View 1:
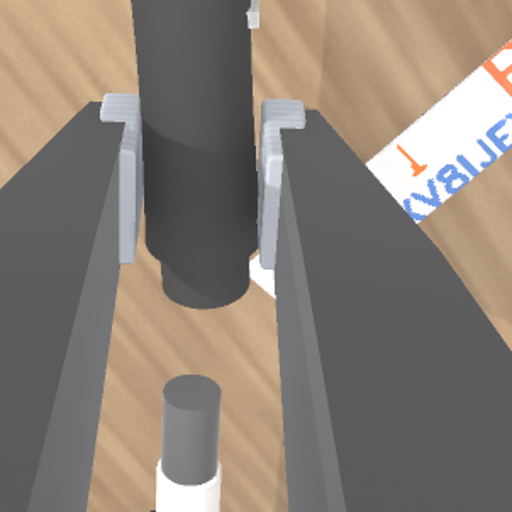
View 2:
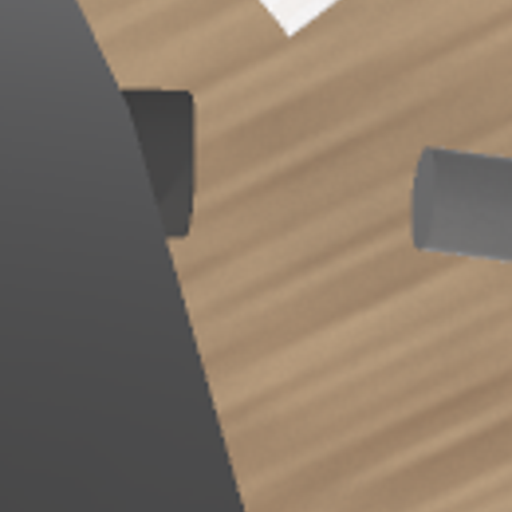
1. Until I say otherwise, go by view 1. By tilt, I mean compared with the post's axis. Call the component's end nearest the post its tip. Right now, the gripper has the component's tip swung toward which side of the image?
Right
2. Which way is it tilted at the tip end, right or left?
right
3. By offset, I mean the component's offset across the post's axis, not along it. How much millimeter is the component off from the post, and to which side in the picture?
1.7 mm to the right
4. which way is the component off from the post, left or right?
right
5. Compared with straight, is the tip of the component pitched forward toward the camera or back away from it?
The tip is pitched back away from the camera.
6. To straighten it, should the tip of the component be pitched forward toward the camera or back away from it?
The tip should be pitched forward toward the camera.
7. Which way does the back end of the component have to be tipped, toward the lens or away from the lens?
Away from the lens
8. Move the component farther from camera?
Yes
